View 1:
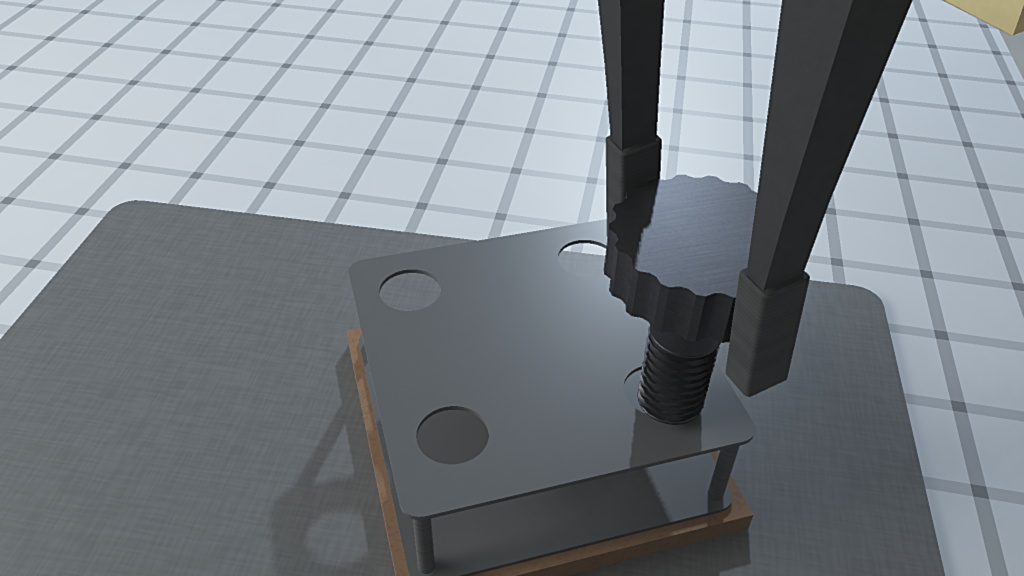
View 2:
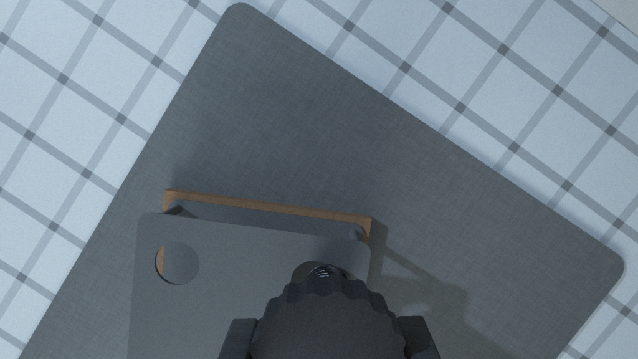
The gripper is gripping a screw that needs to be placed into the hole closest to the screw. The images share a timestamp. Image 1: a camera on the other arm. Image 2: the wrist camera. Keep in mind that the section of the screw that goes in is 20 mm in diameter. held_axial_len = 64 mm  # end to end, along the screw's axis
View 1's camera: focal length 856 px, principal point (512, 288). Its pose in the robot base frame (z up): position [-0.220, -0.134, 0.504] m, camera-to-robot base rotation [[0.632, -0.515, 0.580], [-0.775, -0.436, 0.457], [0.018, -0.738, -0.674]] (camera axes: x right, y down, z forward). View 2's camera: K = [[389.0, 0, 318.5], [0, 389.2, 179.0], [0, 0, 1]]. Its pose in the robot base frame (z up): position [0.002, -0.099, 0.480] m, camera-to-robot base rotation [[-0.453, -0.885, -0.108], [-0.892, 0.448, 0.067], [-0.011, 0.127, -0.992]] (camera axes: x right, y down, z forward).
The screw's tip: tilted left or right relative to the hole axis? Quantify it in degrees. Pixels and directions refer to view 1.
0°
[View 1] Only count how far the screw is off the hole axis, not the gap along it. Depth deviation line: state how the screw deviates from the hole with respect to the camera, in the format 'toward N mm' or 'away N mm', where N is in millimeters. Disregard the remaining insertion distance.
toward 4.7 mm
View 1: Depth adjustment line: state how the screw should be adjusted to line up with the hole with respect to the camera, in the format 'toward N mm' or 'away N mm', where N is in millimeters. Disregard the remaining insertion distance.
away 4.7 mm
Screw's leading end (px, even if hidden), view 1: (670, 400)
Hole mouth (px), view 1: (658, 390)
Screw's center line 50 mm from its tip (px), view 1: (697, 273)
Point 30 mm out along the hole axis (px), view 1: (672, 319)
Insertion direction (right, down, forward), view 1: [-0.02, 0.74, 0.67]
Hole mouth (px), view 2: (313, 282)
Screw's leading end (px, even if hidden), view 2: (326, 283)
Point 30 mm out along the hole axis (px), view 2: (311, 312)
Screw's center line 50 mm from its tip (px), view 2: (327, 343)
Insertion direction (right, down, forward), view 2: [0.01, -0.13, 0.99]
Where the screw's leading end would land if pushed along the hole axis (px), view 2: (326, 282)
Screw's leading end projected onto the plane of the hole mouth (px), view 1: (669, 404)
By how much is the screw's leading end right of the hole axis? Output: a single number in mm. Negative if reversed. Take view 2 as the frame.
6.2
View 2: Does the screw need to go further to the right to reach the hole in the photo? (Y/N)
N
